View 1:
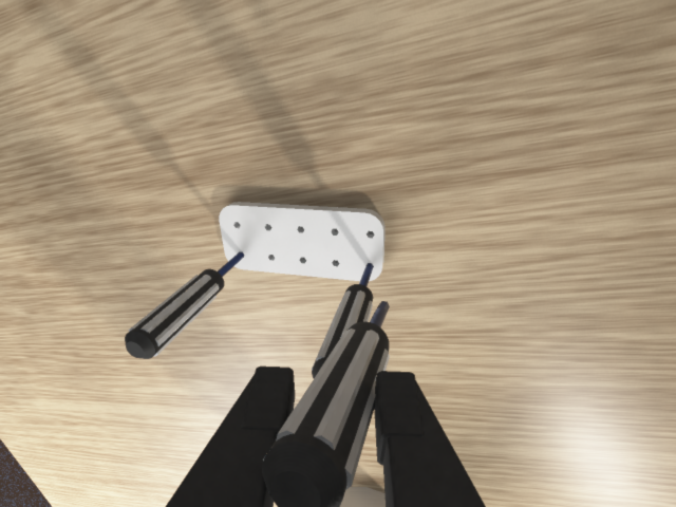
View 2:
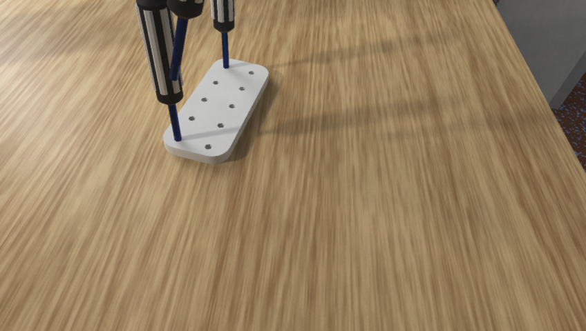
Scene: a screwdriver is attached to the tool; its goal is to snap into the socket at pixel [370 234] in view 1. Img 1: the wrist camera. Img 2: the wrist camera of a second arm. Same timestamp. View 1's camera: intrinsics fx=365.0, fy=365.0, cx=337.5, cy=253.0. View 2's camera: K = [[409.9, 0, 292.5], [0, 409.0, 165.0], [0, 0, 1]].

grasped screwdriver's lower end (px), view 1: (384, 305)
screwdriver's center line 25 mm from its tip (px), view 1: (374, 327)
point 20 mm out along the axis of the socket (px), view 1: (364, 248)
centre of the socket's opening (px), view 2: (208, 146)
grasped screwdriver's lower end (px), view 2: (173, 78)
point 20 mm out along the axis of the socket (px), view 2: (205, 122)
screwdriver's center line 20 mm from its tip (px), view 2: (178, 45)
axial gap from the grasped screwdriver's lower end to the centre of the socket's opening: 61 mm
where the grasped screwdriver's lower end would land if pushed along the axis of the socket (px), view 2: (187, 161)
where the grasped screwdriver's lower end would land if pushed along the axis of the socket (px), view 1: (397, 247)
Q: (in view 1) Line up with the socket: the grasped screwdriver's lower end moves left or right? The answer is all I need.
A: left
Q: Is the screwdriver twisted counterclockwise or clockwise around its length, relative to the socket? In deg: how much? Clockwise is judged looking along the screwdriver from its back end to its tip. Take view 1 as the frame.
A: Unclear from this view: somewhere between 28° clockwise and 5° counterclockwise. A closer look or another angle would help.
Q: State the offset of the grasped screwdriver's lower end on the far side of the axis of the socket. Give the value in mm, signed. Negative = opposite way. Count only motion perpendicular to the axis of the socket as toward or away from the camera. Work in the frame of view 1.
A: 2
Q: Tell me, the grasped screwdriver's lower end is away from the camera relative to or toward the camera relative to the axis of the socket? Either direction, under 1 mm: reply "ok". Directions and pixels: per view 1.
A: away
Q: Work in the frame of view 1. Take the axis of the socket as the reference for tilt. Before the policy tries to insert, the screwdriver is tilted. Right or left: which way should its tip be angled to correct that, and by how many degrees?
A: Left, 5 degrees
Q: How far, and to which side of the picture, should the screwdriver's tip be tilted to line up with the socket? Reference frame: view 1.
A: 5° to the left
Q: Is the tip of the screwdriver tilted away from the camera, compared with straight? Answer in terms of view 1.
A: Yes
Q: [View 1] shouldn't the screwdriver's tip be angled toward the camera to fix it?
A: yes
